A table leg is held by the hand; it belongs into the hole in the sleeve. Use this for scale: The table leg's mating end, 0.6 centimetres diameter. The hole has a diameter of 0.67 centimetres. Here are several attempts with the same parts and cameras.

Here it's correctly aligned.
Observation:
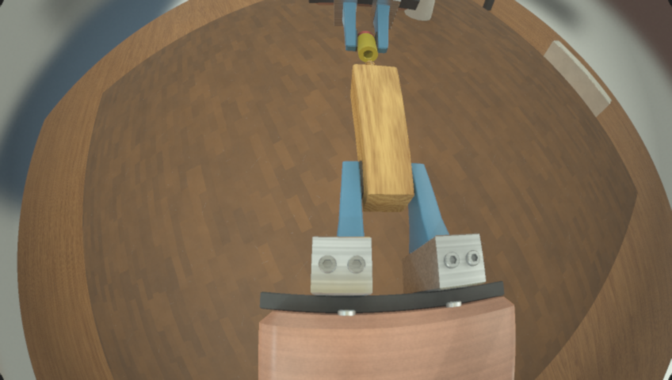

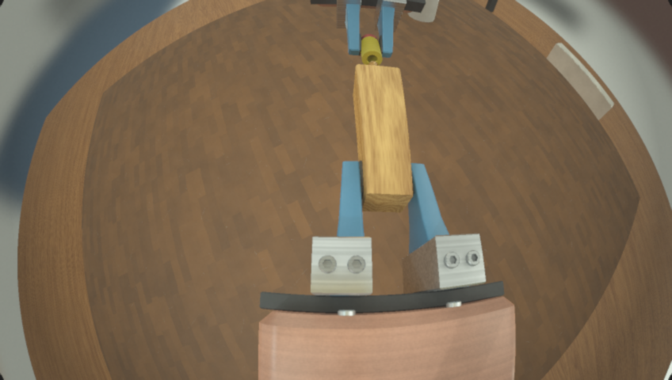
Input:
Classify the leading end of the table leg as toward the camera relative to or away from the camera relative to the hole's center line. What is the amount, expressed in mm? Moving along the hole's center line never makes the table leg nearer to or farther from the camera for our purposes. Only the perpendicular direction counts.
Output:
Away, 1.6 mm
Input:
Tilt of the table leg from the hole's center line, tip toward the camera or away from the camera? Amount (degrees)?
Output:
0 degrees
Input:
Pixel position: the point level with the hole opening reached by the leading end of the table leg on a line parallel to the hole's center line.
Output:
(372, 61)
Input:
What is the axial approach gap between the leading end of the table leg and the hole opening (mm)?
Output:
4.0 mm

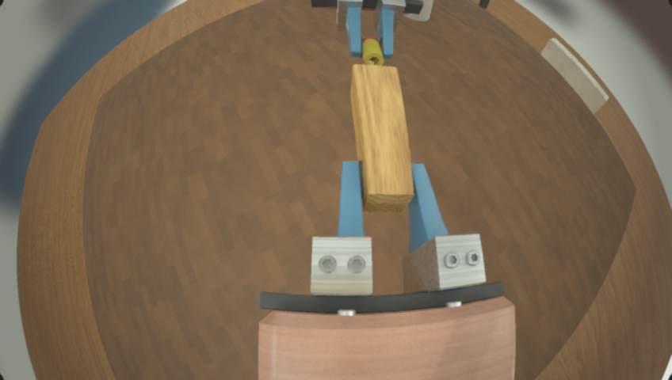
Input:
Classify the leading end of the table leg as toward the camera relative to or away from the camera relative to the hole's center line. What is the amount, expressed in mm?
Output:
Toward, 3.5 mm
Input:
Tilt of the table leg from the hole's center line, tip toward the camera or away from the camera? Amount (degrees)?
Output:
0 degrees
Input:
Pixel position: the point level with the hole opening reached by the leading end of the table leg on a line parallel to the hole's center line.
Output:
(368, 57)
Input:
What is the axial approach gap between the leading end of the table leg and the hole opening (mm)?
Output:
7.9 mm
